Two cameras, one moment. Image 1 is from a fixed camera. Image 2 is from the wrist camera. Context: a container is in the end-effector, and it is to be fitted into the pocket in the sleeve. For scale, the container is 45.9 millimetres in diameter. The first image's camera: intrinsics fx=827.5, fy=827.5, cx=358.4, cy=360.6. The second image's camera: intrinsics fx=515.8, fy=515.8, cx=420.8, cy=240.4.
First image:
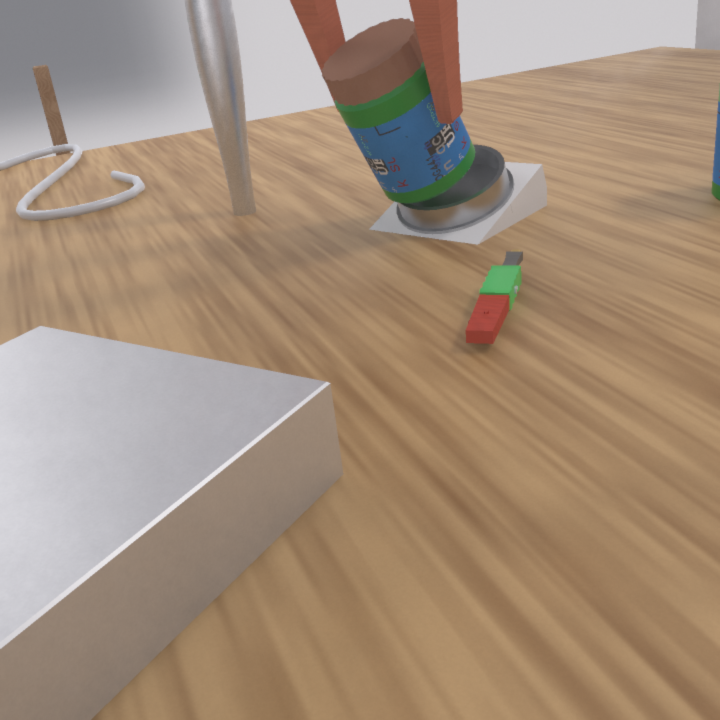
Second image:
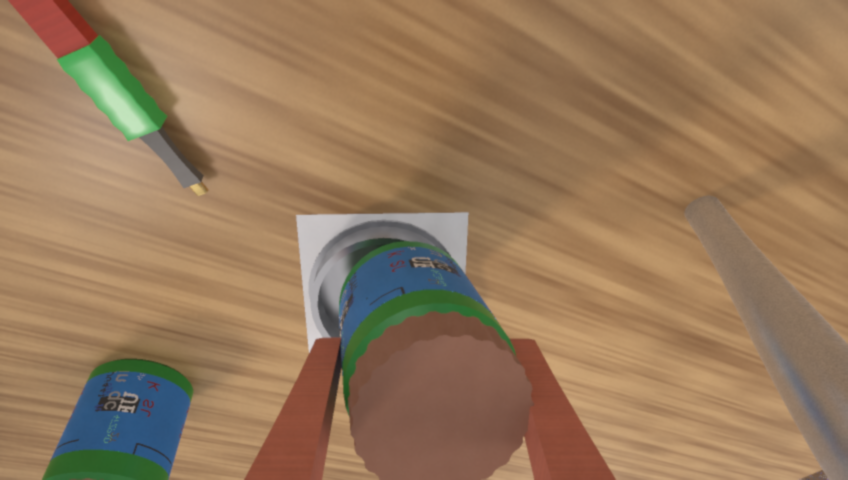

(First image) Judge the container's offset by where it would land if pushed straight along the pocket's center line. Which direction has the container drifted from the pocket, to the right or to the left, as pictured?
It has drifted to the left.
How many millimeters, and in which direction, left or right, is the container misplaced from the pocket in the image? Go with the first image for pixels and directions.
7 mm, left
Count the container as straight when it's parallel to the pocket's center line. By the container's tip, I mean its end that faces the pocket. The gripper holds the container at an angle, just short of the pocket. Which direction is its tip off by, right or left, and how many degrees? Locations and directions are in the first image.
Right, 8 degrees
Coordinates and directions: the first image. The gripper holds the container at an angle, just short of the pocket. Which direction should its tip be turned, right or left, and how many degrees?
Left, 8 degrees
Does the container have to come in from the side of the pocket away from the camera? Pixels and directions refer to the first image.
Yes
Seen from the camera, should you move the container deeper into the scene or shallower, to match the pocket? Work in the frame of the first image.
Shallower
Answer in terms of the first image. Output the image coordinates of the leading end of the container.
(430, 173)
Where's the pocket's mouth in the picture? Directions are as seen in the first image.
(448, 176)
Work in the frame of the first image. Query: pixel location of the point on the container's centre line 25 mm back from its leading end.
(408, 129)
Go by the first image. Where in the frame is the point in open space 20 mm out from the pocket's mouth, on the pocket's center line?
(437, 138)
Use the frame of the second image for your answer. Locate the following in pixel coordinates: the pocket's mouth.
(384, 305)
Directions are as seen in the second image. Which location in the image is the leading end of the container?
(404, 301)
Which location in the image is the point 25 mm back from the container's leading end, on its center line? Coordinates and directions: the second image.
(416, 335)
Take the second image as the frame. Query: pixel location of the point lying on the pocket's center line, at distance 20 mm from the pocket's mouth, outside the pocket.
(384, 337)
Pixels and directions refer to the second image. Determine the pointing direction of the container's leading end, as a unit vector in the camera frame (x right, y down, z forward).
[-0.17, -0.30, 0.94]
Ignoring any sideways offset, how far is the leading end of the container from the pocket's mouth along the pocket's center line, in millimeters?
3 mm
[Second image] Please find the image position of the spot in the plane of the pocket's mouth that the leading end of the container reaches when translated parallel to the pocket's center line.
(404, 296)
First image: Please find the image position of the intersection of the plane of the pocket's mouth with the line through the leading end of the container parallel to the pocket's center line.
(432, 179)
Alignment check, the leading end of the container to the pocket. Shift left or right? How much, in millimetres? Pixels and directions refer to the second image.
7 mm left
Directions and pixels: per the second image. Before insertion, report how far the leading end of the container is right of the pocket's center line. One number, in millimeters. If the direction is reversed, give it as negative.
7
